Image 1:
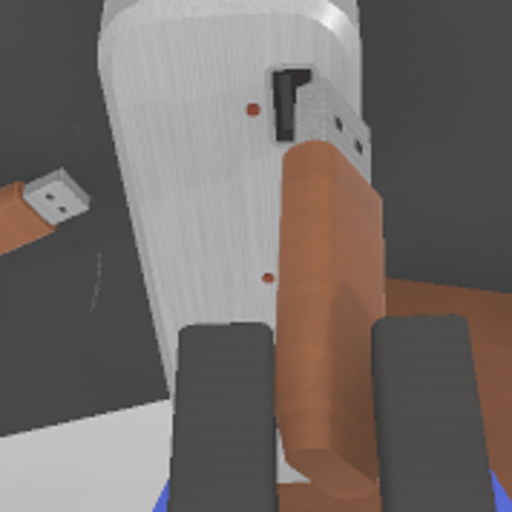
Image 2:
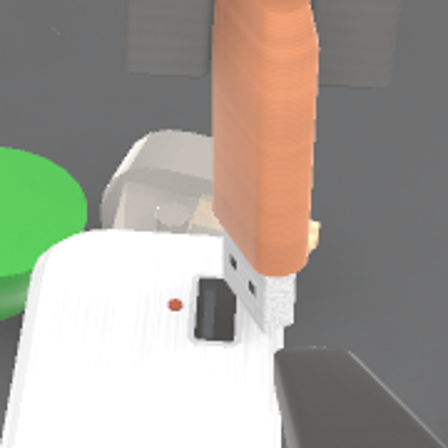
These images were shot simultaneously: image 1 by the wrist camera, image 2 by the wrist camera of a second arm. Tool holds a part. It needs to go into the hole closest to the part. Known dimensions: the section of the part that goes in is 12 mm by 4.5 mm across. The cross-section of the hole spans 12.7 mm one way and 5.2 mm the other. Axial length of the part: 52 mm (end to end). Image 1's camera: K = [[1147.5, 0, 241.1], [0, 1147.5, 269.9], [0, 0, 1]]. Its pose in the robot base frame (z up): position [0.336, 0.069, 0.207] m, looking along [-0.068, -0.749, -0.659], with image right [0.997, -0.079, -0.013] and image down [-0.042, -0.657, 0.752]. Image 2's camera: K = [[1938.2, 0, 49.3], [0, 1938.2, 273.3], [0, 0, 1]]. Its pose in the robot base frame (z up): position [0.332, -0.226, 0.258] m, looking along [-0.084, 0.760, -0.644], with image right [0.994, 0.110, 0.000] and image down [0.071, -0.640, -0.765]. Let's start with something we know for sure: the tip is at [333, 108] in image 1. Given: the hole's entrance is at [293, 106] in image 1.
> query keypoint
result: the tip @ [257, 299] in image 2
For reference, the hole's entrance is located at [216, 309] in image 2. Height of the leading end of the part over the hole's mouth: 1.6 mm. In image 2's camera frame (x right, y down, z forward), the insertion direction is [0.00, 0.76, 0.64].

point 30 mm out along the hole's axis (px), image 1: [297, 276]
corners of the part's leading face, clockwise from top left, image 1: [295, 87], [325, 74], [370, 129], [341, 140]
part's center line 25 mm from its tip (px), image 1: [332, 263]
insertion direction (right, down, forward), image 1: [0.01, -0.75, 0.66]
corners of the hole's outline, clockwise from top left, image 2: [198, 276], [237, 279], [234, 342], [193, 339]
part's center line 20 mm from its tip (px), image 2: [260, 189]
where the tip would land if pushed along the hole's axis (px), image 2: [256, 308]
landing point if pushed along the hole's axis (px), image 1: [333, 101]

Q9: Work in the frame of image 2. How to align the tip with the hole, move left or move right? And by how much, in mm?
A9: left, 5.3 mm

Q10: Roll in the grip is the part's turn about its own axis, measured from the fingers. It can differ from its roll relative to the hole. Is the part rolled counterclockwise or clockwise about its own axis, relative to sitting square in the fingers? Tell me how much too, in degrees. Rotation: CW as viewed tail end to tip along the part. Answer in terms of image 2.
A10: counterclockwise, 30°

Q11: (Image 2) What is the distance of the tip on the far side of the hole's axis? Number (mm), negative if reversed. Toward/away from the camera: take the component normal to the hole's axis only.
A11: 0.7

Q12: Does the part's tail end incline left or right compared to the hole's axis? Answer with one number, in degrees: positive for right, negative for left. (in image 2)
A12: -3

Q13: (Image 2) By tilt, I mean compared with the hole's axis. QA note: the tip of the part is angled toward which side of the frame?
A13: Right

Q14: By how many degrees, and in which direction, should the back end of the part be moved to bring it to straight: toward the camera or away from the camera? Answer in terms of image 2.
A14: 6°, away from the camera

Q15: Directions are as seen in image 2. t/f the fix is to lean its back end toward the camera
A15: false

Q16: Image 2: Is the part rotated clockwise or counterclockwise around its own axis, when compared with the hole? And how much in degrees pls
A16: counterclockwise, 30°

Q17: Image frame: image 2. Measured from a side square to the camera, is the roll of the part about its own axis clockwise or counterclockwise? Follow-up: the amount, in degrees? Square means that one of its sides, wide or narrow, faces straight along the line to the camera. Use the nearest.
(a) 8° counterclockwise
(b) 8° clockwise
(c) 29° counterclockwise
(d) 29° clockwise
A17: c

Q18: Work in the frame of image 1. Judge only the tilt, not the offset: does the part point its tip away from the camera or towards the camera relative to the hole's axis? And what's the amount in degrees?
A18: towards, 6°

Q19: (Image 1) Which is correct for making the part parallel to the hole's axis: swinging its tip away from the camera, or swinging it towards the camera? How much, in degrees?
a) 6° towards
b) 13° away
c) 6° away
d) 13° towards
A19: c

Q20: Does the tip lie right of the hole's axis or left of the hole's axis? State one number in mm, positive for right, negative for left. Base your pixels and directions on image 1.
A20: 5.3

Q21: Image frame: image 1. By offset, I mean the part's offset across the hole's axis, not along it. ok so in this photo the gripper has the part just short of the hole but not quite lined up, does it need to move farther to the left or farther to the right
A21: farther to the left
